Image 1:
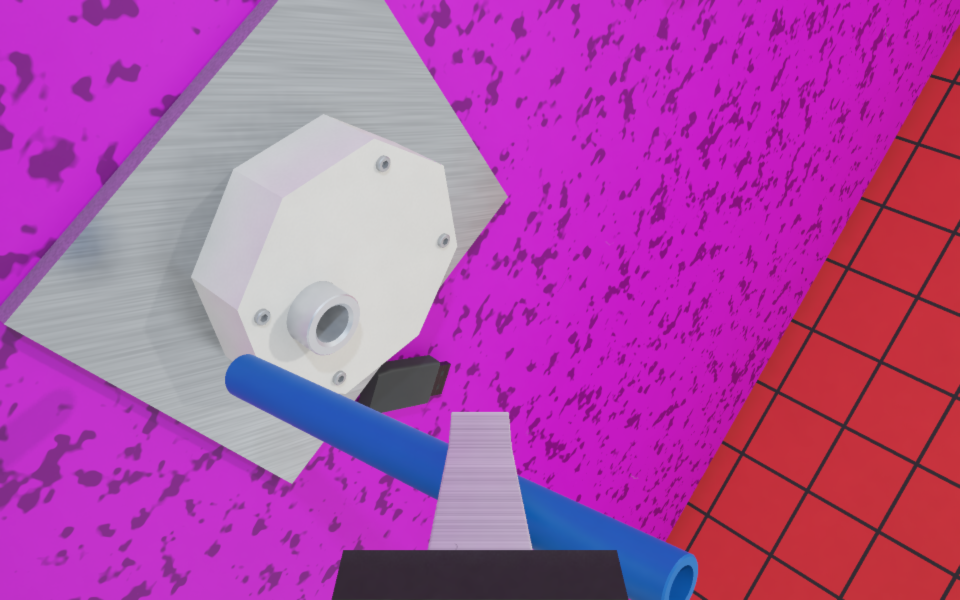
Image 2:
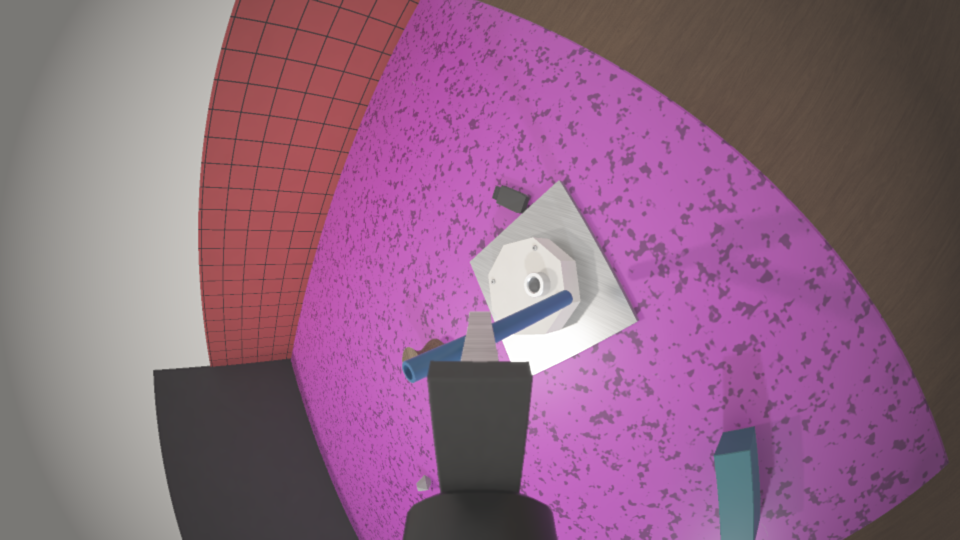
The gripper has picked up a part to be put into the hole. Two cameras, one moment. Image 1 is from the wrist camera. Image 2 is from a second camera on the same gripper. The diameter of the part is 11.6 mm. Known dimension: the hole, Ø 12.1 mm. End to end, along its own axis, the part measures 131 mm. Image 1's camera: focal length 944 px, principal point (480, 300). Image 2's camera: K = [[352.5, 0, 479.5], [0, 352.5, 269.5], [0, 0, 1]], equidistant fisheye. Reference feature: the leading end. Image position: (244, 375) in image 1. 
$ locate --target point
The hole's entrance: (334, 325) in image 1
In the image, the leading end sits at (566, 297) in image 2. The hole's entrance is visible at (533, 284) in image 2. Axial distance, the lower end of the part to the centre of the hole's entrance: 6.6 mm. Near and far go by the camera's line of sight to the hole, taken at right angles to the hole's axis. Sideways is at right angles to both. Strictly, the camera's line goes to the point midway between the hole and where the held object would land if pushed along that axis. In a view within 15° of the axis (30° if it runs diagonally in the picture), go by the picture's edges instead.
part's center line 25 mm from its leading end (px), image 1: (302, 403)
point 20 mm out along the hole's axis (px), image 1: (380, 356)
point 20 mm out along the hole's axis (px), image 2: (517, 286)
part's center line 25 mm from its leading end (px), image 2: (545, 308)
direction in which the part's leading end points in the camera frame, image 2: [0.73, -0.22, 0.64]
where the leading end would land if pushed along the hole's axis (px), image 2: (570, 296)
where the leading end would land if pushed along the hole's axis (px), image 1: (229, 364)

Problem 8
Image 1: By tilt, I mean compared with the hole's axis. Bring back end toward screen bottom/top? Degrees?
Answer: Toward screen bottom, 8°

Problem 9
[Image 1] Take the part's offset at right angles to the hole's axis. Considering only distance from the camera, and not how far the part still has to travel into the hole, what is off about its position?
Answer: It is too close to the camera

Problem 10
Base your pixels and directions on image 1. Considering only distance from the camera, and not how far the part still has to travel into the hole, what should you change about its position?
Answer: Move it farther from the camera

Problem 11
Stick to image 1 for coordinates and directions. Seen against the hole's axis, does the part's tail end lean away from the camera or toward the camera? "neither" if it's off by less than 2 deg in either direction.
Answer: toward

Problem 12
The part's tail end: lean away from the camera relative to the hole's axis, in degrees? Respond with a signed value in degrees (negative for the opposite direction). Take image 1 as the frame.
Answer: -9

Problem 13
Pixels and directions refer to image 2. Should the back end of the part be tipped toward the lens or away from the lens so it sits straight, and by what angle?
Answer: Toward the lens, 4°

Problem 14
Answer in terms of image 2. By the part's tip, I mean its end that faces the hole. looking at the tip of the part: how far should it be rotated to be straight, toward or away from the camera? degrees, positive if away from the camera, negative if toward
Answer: +4°
